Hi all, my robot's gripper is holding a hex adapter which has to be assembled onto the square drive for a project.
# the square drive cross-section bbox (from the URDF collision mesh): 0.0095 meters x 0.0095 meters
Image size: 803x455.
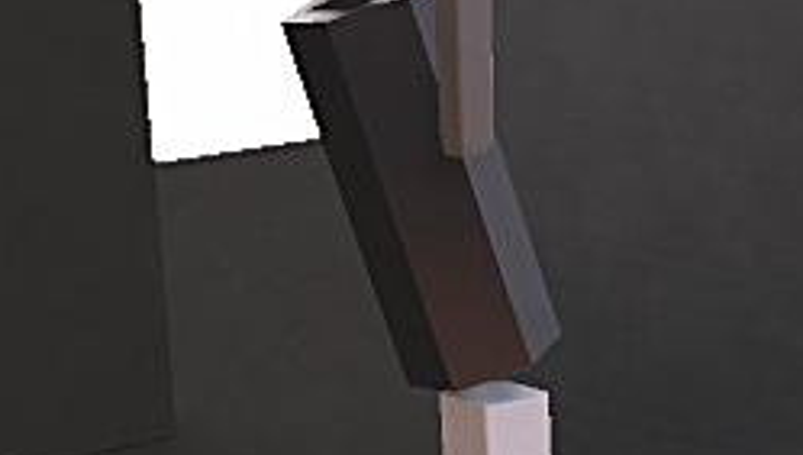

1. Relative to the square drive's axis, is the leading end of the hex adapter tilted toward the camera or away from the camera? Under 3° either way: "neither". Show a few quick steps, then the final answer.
If it were straight, the hex adapter would be seen about 77° from end-on
It's seen about 73° from end-on
Its upper end leans 77 - 73 = 4° toward the camera, so its leading end points away from the camera
So: away
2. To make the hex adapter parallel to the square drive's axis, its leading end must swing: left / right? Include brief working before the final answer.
Leading end at (485, 362)
30 mm back along its center line: (404, 123)
If it were straight, that would be at (473, 109)
The difference has a component of 69.5 px left
At about 8.7 px/mm, that's 69.5 / 8.7 = 8.0 mm
Its upper end leans asin(8.0 / 30) = 15° that way, so its leading end points right
So: left
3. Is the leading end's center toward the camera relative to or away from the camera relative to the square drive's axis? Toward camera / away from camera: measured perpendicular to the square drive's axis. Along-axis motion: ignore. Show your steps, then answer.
Leading end at (485, 362), square drive at (493, 392)
Gap along the axis ≈ 2.7 mm
Pushed straight on, it lands at (486, 383)
Its miss has a component of 9.3 px away from the camera
Scale that way ≈ 1.98 px/mm
Offset = 9.3 / 1.98 = 4.7 mm
So: away
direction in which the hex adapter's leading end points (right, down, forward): [0.26, 0.87, 0.42]
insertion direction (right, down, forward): [0.00, 0.94, 0.34]
